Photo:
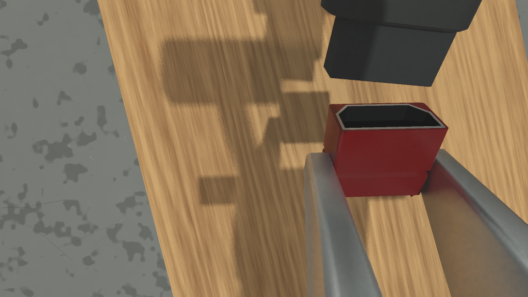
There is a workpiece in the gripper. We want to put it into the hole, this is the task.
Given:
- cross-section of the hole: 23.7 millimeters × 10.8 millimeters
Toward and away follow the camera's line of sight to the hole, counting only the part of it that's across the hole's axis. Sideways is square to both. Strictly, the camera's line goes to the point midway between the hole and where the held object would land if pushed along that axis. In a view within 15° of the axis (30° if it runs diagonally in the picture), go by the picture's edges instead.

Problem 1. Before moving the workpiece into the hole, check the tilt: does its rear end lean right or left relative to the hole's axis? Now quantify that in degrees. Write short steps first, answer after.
Tip at (372, 73)
10 mm back along its center line: (388, 28)
If it were straight, that would be at (383, 28)
The difference has a component of 5.1 px right
At about 4.99 px/mm, that's 5.1 / 4.99 = 1.0 mm
Its rear end leans asin(1.0 / 10) = 6° that way, so its tip points left
Answer: 6° right
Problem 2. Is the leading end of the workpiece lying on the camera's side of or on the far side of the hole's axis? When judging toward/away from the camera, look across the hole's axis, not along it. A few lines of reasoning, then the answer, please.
Tip at (372, 73), hole at (385, 115)
Gap along the axis ≈ 11.6 mm
Pushed straight in, it lands at (362, 117)
Its miss has a component of 5.6 px towards the camera
Scale that way ≈ 1.91 px/mm
Offset = 5.6 / 1.91 = 2.9 mm
Answer: camera's side
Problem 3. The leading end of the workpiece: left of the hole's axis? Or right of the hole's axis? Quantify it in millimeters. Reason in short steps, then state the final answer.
Tip at (372, 73), hole at (385, 115)
Gap along the axis ≈ 11.6 mm
Pushed straight in, it lands at (362, 117)
Its miss has a component of 21.5 px left
Scale that way ≈ 4.15 px/mm
Offset = 21.5 / 4.15 = 5.2 mm
Answer: 5.2 mm left
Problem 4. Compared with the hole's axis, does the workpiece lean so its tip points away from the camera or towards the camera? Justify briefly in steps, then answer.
If it were straight, the workpiece would be seen about 69° from end-on
It's seen about 72° from end-on
Its rear end leans 72 - 69 = 3° away from the camera, so its tip points towards the camera
Answer: towards
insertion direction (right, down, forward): [0.00, 0.80, 0.60]
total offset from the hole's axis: 6.0 mm
